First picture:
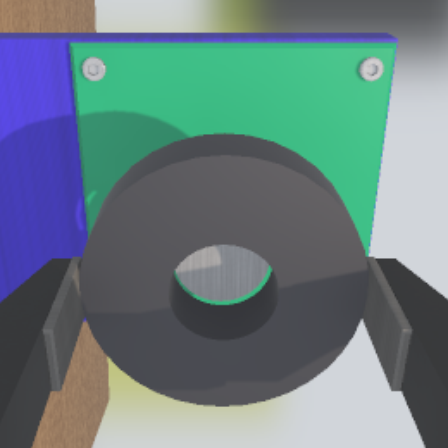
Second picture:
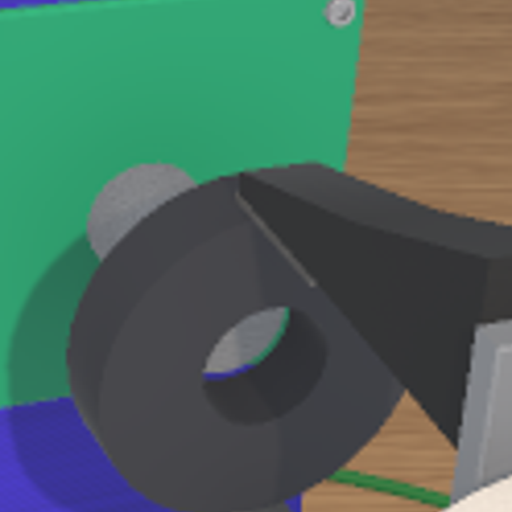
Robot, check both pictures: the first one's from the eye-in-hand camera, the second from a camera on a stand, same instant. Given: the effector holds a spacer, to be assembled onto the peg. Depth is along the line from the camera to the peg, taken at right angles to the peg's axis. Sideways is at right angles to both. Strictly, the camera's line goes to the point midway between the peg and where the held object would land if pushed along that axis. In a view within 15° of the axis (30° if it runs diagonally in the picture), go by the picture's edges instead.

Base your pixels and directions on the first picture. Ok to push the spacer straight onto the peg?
Yes. It's lined up and straight, so push it straight on.
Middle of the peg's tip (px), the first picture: [221, 259]
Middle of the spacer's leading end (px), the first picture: [222, 261]
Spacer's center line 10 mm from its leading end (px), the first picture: [223, 285]
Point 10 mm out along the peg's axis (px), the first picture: [222, 282]
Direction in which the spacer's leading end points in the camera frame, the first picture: [0.00, -0.48, 0.88]
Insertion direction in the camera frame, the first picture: [0.00, -0.47, 0.88]
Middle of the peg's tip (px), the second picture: [226, 318]
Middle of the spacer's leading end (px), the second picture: [229, 322]
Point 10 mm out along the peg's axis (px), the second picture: [253, 351]
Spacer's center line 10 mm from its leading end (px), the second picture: [256, 355]
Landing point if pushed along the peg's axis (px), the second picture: [226, 317]
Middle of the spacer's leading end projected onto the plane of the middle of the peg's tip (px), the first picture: [222, 259]
